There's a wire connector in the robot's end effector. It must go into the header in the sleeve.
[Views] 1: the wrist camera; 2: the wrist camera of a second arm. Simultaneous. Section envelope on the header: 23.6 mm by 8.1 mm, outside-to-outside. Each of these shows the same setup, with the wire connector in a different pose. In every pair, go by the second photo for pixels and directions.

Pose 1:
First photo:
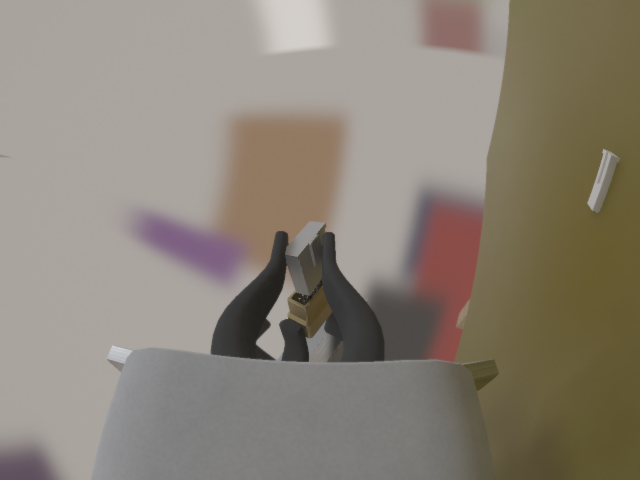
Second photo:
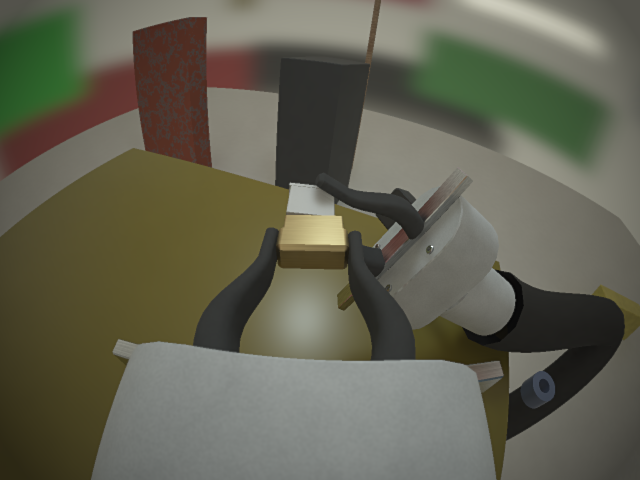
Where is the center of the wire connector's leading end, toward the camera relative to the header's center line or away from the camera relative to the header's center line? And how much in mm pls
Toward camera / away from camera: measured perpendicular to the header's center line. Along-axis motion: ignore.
0 mm
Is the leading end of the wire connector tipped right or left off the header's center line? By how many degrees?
Left, 1°
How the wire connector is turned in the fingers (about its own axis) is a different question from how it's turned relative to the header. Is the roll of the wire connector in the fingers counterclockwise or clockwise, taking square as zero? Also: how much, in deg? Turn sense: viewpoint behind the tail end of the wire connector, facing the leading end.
Clockwise, 27°
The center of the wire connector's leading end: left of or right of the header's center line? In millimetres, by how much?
Left, 2 mm
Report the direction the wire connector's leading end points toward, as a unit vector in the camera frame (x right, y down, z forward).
[-0.03, 0.75, -0.66]

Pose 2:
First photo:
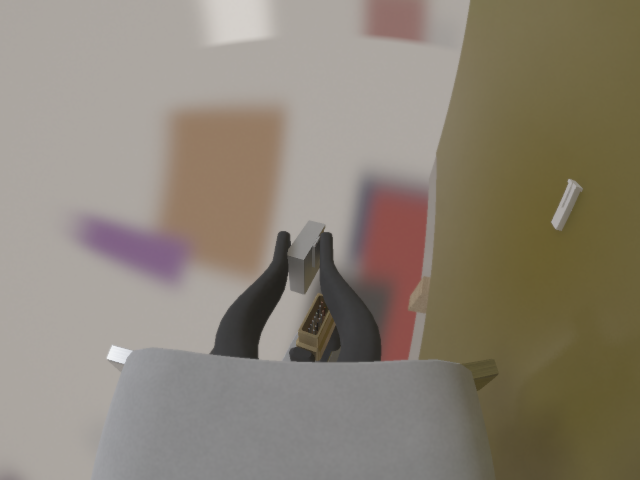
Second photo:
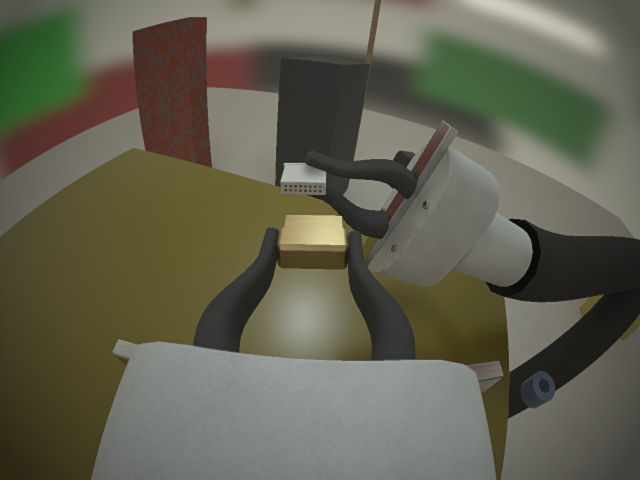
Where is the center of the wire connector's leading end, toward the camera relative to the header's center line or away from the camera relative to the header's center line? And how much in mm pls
Toward, 8 mm
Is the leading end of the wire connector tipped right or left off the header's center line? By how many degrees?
0°
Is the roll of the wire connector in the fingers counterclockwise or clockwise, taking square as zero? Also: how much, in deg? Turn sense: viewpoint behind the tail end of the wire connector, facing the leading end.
Clockwise, 20°
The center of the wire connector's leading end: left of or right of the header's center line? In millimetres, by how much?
Left, 7 mm
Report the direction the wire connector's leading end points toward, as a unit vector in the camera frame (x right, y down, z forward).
[-0.01, 0.65, -0.76]

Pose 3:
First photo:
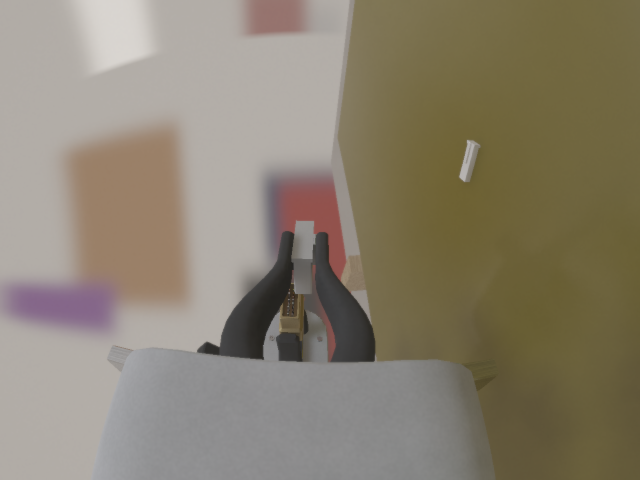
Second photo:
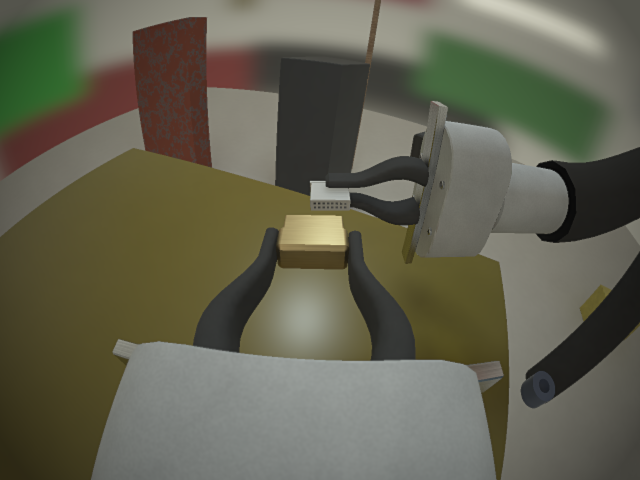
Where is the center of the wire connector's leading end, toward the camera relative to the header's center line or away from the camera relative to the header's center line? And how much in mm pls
Away, 9 mm
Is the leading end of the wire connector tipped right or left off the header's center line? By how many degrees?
0°
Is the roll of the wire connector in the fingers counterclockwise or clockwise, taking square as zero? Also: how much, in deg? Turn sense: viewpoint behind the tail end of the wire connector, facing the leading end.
0°
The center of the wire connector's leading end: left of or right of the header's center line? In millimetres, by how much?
Right, 8 mm
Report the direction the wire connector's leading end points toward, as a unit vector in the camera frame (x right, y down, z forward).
[-0.01, 0.65, -0.76]

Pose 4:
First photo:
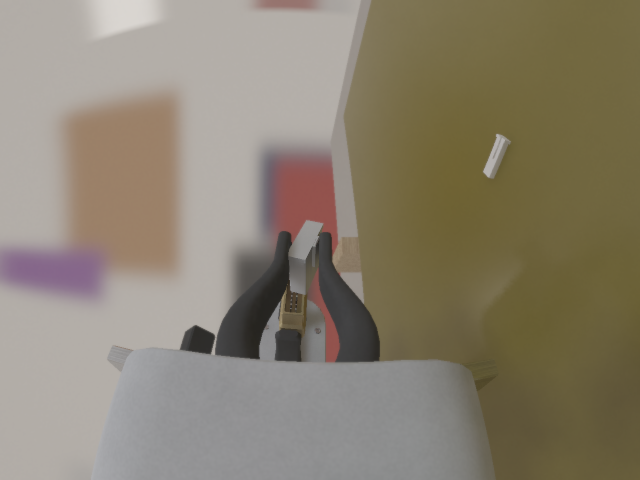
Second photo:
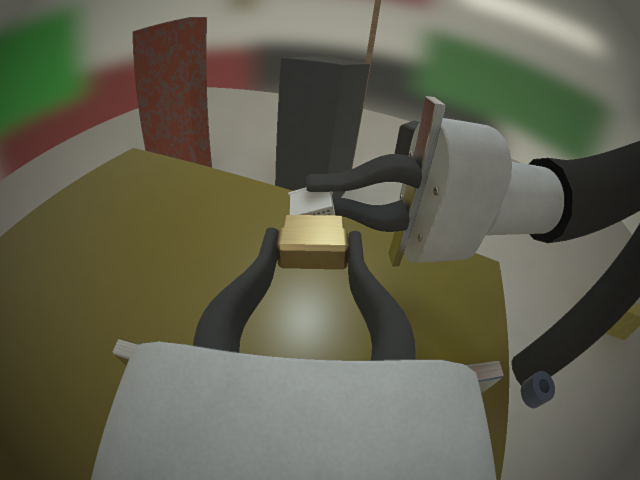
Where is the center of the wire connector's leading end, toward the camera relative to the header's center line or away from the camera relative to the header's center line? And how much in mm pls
Away, 5 mm
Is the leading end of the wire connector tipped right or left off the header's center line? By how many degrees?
Right, 5°
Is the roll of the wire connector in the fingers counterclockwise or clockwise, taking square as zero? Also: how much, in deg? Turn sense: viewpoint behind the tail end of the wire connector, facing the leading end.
Clockwise, 16°
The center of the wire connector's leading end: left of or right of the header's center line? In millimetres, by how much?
Left, 1 mm
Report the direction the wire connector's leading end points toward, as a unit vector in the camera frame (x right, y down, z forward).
[0.07, 0.70, -0.71]

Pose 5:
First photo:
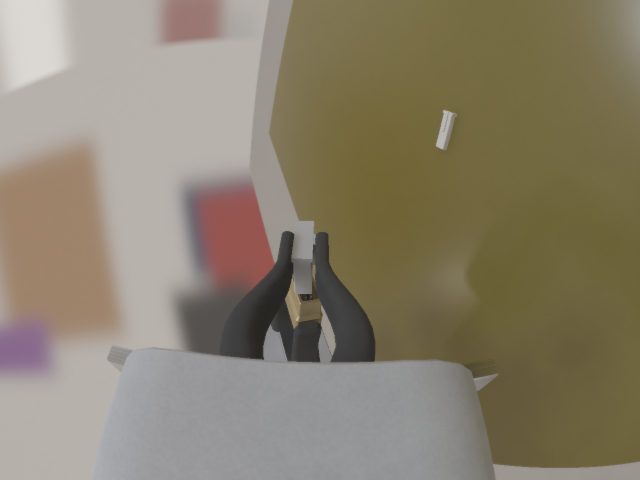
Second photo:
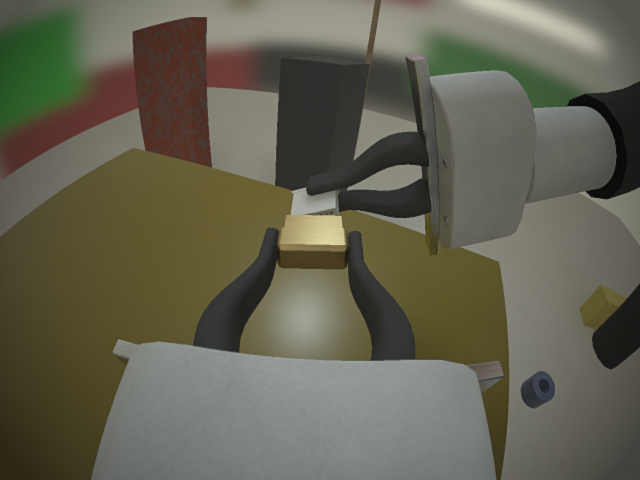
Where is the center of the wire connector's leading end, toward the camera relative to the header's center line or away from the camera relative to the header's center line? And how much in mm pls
0 mm
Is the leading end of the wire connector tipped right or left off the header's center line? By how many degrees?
0°
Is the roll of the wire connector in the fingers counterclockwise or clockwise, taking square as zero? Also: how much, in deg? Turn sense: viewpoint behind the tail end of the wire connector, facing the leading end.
0°
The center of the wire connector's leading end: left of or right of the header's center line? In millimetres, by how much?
0 mm
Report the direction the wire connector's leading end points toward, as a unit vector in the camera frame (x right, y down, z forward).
[-0.02, 0.71, -0.70]
